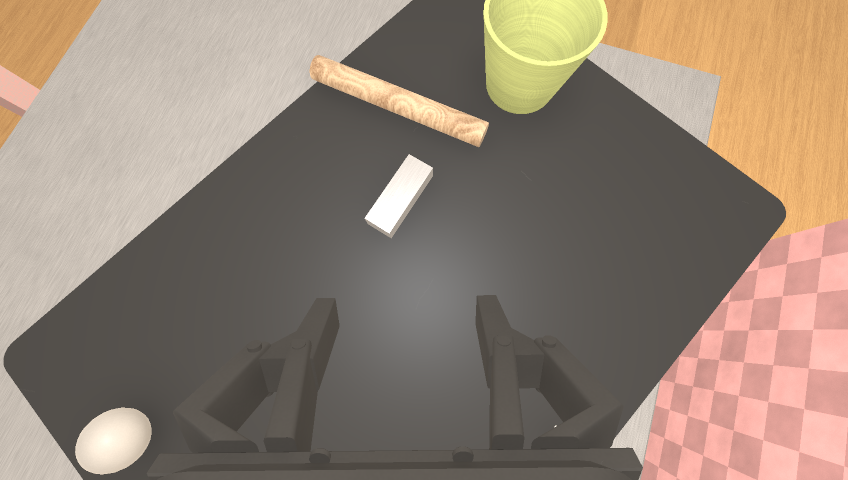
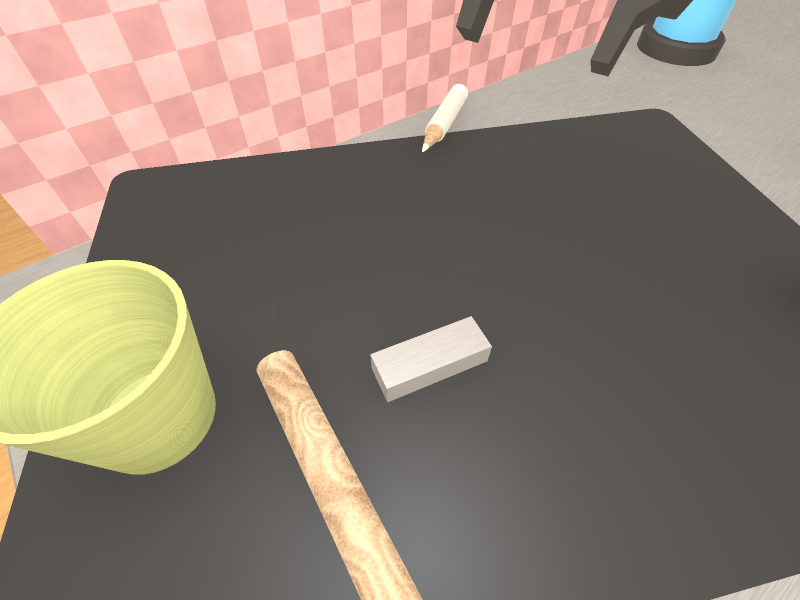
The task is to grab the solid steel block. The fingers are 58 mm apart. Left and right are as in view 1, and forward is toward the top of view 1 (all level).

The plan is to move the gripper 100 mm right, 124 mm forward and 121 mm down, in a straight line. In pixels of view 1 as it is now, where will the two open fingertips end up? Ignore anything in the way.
(506, 163) and (578, 162)

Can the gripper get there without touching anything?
Yes.

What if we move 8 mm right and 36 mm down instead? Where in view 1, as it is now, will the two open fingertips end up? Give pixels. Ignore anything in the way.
(369, 316) and (482, 314)

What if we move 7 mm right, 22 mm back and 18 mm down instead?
(359, 363) and (488, 361)

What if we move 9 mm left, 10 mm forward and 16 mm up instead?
(306, 284) and (456, 281)

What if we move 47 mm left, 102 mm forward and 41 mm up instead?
(204, 34) and (356, 30)

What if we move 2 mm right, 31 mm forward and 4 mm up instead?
(343, 239) and (479, 236)

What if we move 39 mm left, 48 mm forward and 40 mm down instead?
(289, 228) and (393, 226)

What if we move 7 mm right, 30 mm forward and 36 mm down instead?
(371, 258) and (480, 256)

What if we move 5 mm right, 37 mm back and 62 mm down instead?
(370, 386) and (474, 384)
